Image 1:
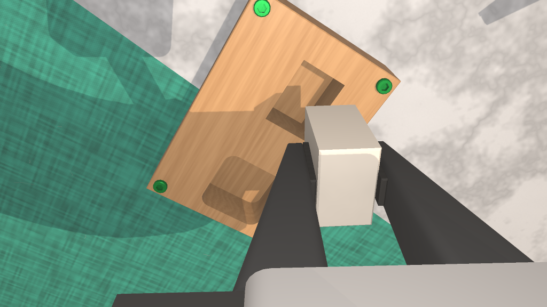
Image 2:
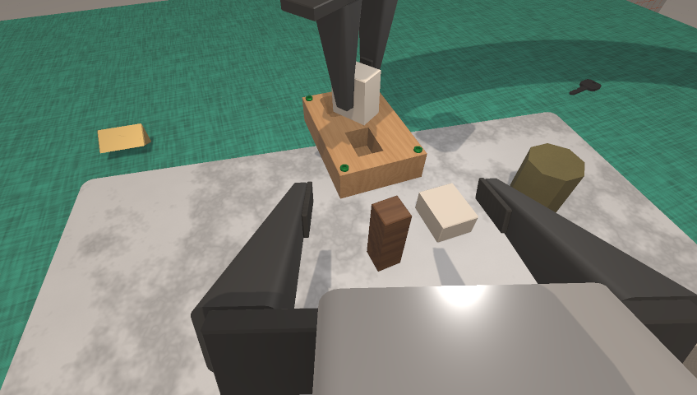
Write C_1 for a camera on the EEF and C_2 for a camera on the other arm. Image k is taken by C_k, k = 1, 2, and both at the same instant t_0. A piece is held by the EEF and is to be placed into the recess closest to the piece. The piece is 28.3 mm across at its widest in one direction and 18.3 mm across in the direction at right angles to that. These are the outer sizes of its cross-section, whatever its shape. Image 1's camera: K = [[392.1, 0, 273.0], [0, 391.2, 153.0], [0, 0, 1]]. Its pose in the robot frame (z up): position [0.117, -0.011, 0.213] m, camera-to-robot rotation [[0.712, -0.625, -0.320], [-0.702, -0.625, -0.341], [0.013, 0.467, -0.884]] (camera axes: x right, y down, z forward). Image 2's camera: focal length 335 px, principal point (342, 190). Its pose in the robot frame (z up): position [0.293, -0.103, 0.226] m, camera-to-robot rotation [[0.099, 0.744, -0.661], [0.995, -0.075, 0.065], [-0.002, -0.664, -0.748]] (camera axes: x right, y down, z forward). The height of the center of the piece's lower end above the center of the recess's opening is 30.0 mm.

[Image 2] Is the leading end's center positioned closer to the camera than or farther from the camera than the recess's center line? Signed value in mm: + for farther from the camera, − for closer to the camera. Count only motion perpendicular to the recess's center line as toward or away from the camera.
-3
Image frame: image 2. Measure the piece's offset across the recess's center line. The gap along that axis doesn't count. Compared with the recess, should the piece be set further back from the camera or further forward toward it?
Further back
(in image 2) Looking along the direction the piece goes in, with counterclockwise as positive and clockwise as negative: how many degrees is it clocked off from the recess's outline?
33°
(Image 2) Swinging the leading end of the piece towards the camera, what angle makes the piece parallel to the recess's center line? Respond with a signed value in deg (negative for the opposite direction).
1
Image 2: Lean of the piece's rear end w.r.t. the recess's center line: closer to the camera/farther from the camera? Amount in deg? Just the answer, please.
closer, 1 degree
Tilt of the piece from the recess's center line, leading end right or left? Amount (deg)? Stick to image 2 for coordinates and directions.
right, 2 degrees
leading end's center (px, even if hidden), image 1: (327, 139)
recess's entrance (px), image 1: (304, 102)
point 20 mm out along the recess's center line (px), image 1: (308, 119)
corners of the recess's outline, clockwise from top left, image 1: (303, 59), (344, 85), (304, 140), (265, 118)
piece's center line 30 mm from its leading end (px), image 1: (344, 182)
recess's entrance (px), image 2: (363, 141)
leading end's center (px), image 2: (355, 112)
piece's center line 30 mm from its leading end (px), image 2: (355, 75)
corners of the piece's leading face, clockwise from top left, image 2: (334, 112), (348, 101), (377, 113), (364, 125)
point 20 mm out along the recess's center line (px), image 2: (364, 121)
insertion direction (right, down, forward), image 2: [0.00, 0.66, 0.75]
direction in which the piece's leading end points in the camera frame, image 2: [0.04, 0.65, 0.76]
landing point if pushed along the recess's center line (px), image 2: (354, 143)
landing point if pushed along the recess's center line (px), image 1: (318, 110)
